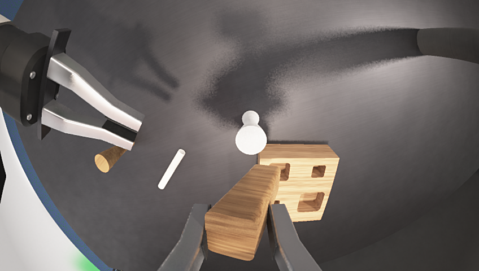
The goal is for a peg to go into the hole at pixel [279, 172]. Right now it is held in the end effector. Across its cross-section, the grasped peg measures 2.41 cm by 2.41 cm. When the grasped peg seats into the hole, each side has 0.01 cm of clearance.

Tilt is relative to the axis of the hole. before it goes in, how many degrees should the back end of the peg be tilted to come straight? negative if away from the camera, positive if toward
-18°
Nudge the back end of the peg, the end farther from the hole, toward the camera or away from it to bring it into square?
Away from it
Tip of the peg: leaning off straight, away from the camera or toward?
Away
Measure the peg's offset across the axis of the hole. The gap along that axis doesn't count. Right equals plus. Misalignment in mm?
-13.8 mm
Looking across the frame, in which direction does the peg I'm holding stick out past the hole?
To the left.
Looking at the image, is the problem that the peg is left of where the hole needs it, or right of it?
It's left of it.
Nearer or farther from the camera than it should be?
nearer
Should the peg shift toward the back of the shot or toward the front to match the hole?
Toward the back
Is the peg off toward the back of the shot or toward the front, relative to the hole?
Toward the front
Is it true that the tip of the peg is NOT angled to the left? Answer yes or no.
yes
